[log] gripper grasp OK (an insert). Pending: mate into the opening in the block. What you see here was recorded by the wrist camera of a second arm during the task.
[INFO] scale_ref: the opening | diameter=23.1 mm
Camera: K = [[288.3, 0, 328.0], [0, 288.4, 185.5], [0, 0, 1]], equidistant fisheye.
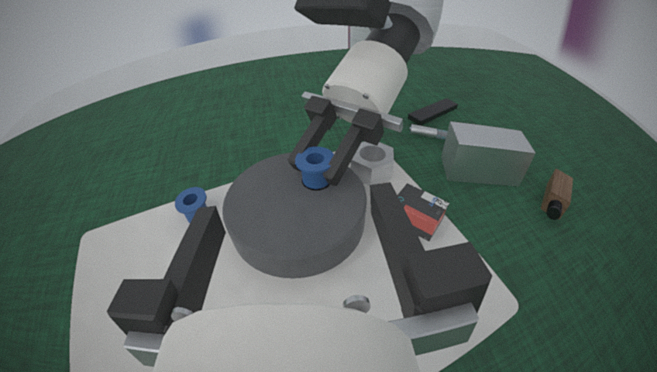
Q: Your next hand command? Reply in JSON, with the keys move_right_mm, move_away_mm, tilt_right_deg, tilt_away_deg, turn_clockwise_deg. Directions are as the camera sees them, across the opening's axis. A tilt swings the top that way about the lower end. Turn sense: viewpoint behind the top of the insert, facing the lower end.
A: {"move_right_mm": 0.4, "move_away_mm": -0.2, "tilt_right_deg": 0, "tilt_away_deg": 0, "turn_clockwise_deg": 0}

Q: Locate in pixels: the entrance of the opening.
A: (317, 179)

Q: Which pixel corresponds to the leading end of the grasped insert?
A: (316, 178)

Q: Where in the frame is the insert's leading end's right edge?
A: (330, 178)

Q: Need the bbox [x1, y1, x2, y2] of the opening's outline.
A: [302, 170, 331, 190]

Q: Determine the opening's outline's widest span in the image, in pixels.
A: 29 px

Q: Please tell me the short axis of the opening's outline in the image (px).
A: 20 px

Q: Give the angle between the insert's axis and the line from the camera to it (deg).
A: 48 degrees

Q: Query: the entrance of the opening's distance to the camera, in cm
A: 22.6 cm

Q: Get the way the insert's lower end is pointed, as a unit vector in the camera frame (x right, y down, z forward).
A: [0.02, 0.72, 0.69]

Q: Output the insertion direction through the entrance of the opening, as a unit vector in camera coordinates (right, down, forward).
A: [0.02, 0.72, 0.69]

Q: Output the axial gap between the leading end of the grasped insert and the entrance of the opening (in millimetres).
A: 0.9 mm

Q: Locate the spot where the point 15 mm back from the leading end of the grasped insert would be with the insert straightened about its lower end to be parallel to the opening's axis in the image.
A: (315, 164)

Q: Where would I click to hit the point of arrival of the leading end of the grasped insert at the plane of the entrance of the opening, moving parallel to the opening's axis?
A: (316, 179)
